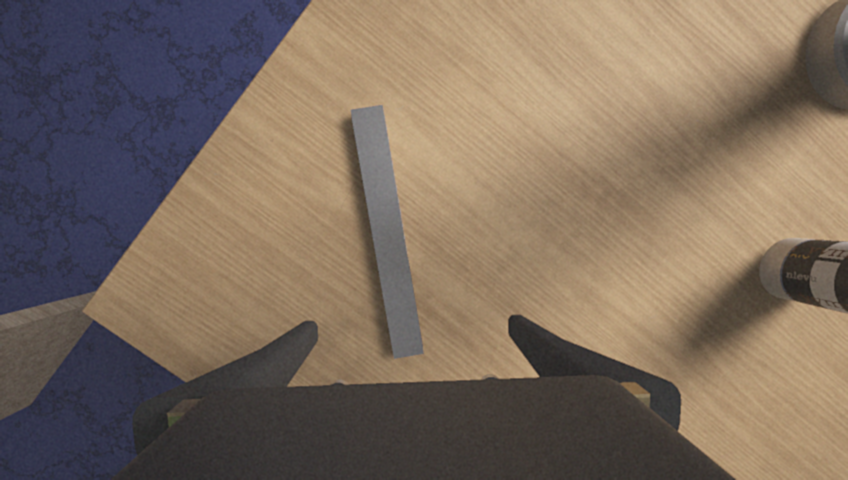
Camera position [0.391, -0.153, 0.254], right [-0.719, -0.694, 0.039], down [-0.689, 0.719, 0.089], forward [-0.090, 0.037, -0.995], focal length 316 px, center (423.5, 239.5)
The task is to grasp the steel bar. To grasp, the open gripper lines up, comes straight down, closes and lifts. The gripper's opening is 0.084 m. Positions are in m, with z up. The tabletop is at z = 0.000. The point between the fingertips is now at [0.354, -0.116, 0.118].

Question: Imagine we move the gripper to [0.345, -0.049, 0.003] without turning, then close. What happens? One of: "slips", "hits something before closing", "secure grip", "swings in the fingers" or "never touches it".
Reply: hits something before closing

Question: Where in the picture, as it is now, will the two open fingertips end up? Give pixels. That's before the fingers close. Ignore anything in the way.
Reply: [311, 343] and [415, 340]
